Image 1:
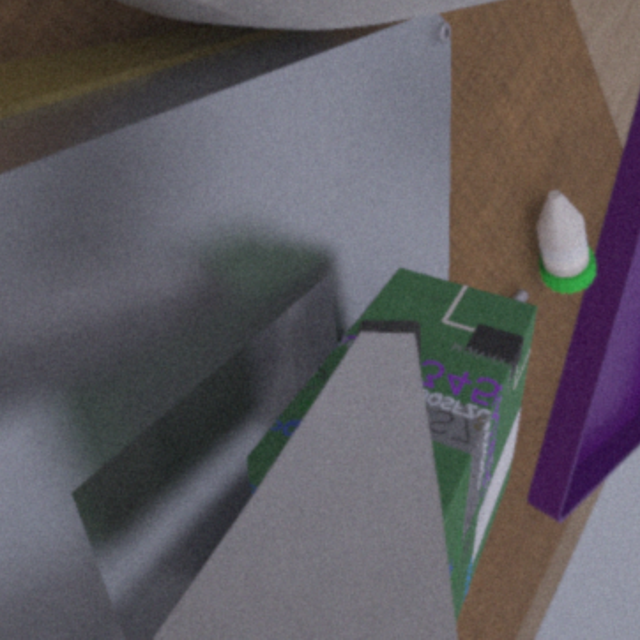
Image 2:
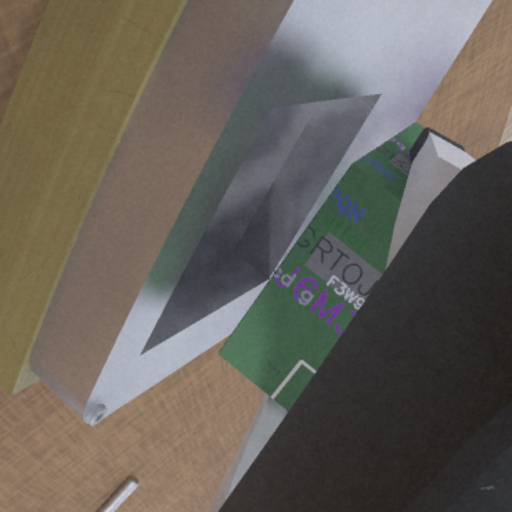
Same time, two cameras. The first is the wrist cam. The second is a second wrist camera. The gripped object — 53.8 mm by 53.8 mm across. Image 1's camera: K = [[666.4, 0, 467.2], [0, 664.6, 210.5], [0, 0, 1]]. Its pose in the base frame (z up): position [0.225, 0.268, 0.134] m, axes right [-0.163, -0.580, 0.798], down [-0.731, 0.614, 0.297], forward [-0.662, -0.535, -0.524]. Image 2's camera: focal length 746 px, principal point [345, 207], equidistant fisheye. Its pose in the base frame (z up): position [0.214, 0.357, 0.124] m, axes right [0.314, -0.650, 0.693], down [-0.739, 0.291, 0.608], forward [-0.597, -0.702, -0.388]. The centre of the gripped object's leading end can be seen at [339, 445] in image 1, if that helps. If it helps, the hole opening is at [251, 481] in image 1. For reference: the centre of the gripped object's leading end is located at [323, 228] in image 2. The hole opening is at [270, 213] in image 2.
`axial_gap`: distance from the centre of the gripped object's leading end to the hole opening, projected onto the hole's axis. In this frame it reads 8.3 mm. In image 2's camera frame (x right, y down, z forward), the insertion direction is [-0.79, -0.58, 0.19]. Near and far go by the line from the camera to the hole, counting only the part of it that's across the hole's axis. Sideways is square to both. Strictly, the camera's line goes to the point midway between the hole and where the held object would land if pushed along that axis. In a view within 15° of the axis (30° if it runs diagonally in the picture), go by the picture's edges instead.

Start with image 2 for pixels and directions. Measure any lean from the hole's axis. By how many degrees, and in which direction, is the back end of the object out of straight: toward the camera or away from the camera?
6°, away from the camera
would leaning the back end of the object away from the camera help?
no
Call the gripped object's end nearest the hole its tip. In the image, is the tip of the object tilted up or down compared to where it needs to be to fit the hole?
up
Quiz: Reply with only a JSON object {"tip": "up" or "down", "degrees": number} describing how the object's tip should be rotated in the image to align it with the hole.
{"tip": "down", "degrees": 2}
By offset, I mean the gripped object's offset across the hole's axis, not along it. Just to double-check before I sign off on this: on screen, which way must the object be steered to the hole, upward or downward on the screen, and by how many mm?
Downward, 4.4 mm
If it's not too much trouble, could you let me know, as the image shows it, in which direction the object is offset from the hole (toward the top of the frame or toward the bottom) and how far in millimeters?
Toward the top of the frame, 4.4 mm
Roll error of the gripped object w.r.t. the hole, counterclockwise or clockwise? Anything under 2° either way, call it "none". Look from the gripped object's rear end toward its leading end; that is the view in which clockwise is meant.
none
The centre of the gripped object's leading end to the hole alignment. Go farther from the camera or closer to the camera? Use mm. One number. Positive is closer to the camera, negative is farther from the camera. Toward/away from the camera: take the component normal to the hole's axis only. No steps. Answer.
15.4
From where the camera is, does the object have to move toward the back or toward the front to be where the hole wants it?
front
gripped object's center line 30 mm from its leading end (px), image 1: [479, 496]
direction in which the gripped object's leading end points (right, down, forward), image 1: [-0.94, -0.24, 0.26]
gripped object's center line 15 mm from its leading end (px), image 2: [374, 269]
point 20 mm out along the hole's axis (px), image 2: [343, 269]
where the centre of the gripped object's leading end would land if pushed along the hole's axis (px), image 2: [295, 208]
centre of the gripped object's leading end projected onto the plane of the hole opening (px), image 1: [305, 431]
